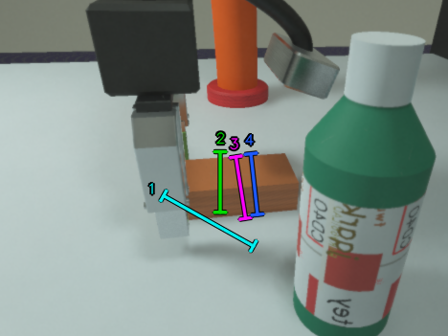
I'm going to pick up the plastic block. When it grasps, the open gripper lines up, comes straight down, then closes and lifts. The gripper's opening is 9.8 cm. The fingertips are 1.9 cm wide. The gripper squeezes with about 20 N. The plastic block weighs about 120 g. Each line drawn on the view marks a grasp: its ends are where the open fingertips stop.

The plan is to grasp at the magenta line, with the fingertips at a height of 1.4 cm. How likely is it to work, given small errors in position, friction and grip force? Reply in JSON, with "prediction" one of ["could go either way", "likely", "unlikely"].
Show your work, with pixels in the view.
Open fingertips: [235, 156] and [245, 218]
Way in: clear.
The fingers overlap it by 1.3 cm from their tips.
Width at the pads: 5.2 cm
Once gripped, the pads press on it head-on.
Weight: about 120 g
Center of mass: [235, 184], 0.4 cm horizontally from the middle of where it's gripped
The pads can hold that.
Answer: {"prediction": "likely"}
